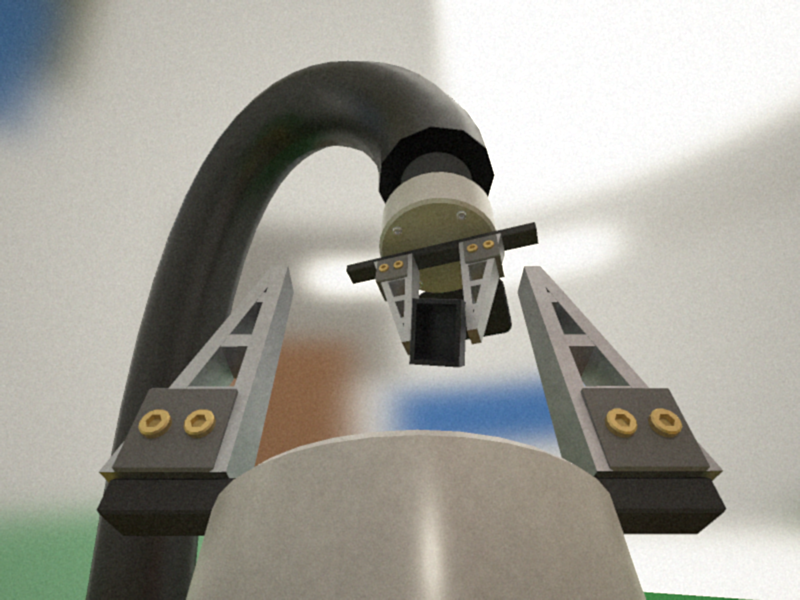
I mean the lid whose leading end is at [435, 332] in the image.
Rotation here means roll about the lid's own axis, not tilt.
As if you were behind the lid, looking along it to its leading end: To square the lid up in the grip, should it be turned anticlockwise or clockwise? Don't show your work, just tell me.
Clockwise

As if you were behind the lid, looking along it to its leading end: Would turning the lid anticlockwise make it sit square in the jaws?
No

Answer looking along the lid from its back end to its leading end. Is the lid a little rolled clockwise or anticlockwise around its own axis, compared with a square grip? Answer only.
Anticlockwise

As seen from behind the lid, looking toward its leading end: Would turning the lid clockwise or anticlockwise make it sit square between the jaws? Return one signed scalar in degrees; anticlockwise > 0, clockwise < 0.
-13
